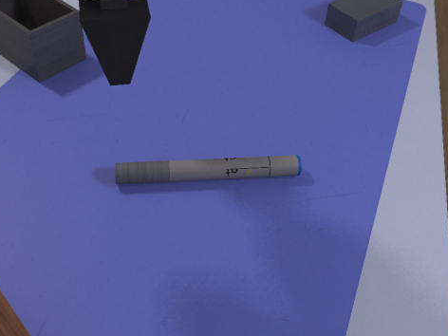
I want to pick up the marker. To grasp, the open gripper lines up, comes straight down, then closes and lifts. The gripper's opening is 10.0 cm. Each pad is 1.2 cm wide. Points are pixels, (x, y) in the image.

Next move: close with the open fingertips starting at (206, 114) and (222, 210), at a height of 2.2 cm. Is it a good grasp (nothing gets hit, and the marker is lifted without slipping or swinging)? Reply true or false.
false
